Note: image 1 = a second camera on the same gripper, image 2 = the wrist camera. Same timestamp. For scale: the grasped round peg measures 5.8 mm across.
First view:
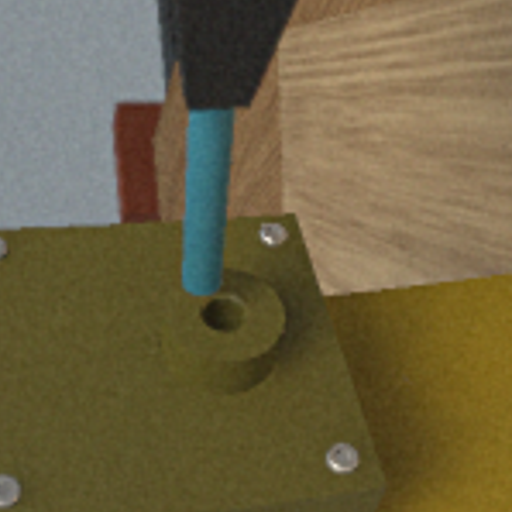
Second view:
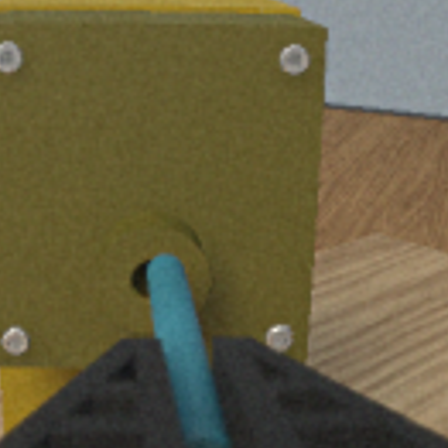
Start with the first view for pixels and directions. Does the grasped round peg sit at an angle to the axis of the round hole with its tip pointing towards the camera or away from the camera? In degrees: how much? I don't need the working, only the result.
away, 1 deg

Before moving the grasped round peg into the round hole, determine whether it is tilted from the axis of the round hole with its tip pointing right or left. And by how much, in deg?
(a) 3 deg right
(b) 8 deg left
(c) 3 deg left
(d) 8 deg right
a

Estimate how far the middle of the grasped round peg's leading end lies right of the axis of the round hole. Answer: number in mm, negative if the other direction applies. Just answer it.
-4.0

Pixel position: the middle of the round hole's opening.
(224, 312)

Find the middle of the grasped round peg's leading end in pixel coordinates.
(201, 283)

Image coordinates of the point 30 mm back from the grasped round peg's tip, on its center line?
(210, 135)

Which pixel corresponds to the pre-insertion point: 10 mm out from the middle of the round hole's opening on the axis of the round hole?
(231, 270)

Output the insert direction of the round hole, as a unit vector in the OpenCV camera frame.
[-0.13, 0.83, 0.55]

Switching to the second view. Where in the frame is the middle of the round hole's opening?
(153, 281)

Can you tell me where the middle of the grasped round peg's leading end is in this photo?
(165, 271)

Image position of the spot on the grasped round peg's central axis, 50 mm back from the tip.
(193, 409)

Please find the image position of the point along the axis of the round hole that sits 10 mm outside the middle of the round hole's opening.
(156, 304)

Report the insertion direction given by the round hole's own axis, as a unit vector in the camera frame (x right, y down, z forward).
[-0.10, -0.31, 0.94]

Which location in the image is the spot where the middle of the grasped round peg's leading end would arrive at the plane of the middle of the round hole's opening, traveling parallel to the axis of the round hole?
(163, 259)

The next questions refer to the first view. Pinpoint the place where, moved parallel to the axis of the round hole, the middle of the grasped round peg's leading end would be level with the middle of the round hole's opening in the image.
(198, 306)
